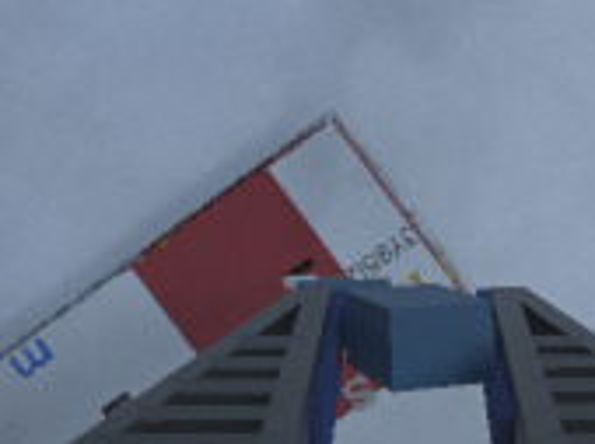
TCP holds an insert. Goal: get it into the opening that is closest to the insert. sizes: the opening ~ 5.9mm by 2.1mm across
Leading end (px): (297, 280)
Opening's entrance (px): (300, 270)
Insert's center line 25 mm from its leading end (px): (333, 296)
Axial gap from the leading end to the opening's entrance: 7.4 mm
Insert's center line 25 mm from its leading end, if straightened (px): (283, 336)
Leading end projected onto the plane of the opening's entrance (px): (301, 265)
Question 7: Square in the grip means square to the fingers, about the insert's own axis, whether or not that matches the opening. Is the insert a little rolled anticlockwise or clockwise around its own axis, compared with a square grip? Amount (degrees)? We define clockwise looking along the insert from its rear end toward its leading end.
Hard to tell from this view: probably between 21.0° clockwise and 9.0° anticlockwise. I'd look again from closer, or from another side.
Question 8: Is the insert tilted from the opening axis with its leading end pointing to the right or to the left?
Left
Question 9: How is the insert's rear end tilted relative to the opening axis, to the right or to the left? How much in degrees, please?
Right, 13.7°
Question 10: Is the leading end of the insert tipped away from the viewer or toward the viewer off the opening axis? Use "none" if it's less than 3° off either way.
Away
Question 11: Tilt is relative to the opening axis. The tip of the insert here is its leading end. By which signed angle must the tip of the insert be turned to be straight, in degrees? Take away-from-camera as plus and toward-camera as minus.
-17.6°
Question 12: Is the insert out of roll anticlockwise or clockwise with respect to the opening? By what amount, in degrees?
Unclear from this view: somewhere between 40.0° clockwise and 11.0° clockwise. I'd look again from closer, or from another side.
